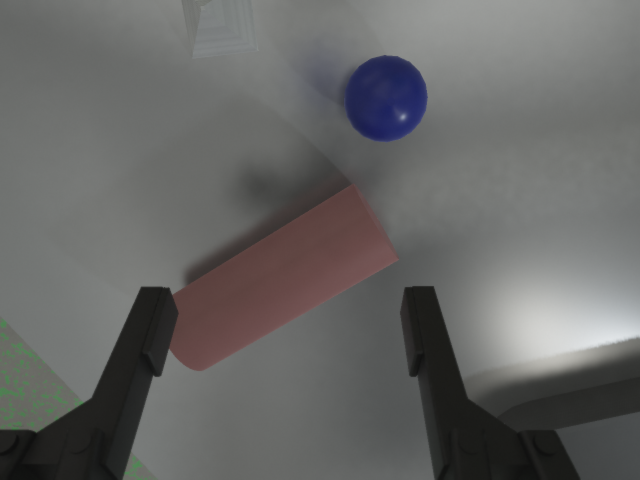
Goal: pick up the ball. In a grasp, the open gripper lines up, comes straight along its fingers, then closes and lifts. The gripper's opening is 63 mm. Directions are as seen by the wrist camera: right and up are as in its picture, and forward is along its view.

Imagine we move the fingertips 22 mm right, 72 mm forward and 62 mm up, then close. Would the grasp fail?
Yes.

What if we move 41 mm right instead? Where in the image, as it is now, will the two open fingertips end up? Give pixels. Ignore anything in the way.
(323, 299) and (551, 299)
